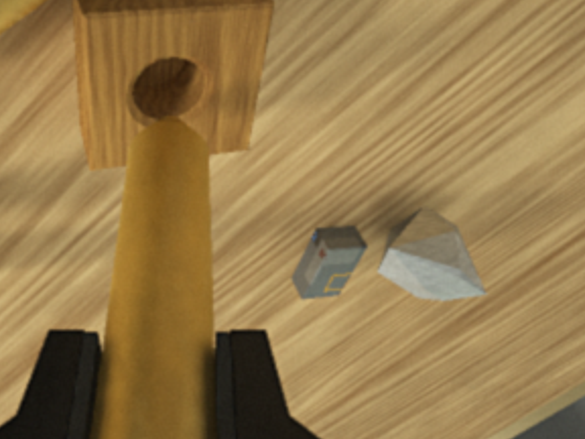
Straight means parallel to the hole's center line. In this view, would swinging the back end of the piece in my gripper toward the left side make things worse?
Yes
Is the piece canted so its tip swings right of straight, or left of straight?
Right
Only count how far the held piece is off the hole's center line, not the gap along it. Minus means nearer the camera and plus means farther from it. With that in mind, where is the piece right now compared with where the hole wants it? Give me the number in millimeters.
+2.9 mm
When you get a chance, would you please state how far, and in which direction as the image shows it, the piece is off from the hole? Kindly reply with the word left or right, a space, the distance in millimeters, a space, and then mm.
left 3.1 mm
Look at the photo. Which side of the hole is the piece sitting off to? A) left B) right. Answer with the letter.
A
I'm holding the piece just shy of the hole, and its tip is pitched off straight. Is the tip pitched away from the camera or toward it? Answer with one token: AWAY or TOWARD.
AWAY
